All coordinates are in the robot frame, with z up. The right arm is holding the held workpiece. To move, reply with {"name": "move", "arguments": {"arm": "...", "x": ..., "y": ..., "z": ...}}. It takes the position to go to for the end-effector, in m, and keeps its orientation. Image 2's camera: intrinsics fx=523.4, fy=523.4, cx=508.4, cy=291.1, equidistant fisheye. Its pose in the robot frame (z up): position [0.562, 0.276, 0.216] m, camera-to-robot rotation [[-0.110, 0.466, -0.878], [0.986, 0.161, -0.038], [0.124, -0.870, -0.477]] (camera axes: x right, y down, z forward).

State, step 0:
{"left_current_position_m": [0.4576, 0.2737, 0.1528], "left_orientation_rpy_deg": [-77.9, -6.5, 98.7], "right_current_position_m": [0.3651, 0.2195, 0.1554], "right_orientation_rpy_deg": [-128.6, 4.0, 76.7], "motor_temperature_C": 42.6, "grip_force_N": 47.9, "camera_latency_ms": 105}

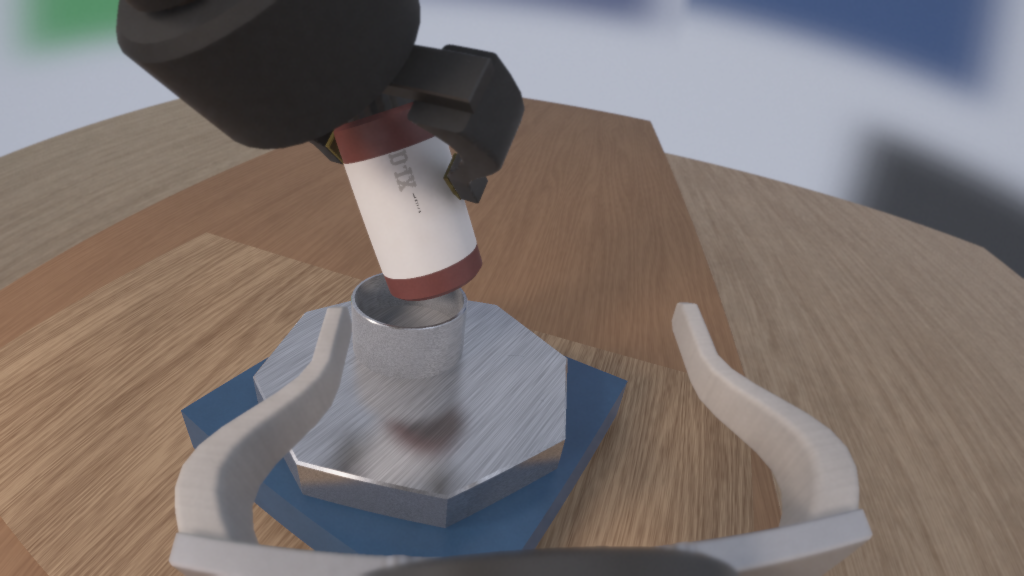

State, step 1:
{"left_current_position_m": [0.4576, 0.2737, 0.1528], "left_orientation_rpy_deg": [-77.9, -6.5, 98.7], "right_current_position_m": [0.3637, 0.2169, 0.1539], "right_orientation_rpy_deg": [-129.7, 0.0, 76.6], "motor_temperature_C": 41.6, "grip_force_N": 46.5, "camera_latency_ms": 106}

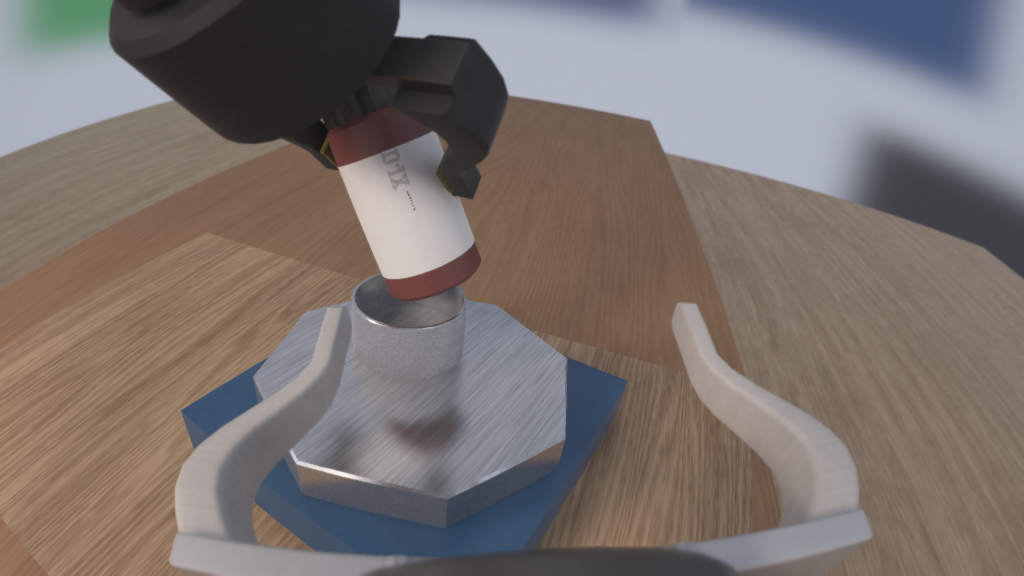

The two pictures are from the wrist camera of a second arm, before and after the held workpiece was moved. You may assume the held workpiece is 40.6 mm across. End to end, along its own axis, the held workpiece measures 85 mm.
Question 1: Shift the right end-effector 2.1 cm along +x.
{"name": "move", "arguments": {"arm": "right", "x": 0.3847, "y": 0.2169, "z": 0.1539}}
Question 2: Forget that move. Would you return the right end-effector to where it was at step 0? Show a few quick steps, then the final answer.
Now at [0.3637, 0.2169, 0.1539]
Move by [0.0014, 0.0026, 0.0015]
x: 0.3637 + 0.0014 = 0.3651
y: 0.2169 + 0.0026 = 0.2195
z: 0.1539 + 0.0015 = 0.1554
Answer: {"name": "move", "arguments": {"arm": "right", "x": 0.3651, "y": 0.2195, "z": 0.1554}}
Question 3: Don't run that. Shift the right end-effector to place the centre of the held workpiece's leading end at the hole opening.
{"name": "move", "arguments": {"arm": "right", "x": 0.3625, "y": 0.2049, "z": 0.1426}}
